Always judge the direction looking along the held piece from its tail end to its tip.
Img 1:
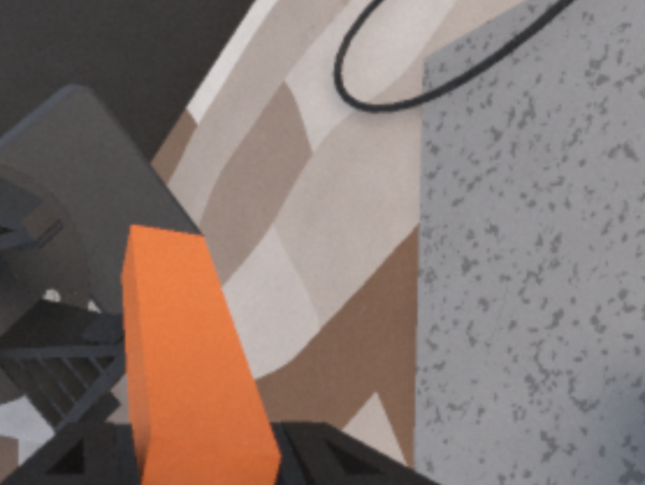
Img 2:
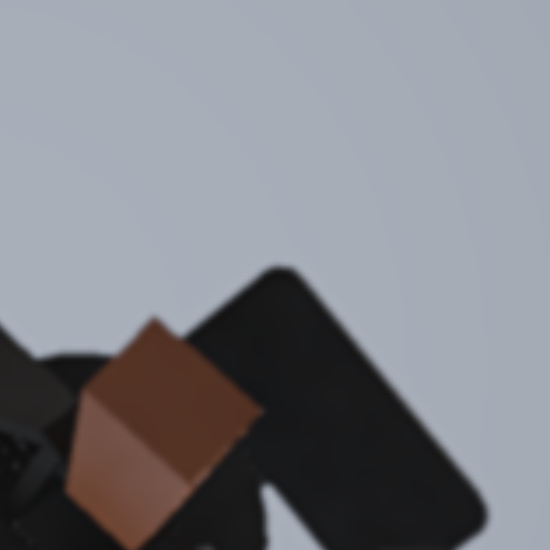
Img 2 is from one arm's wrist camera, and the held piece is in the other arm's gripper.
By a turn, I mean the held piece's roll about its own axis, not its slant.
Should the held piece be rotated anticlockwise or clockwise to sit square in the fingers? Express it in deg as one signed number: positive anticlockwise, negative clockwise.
+9
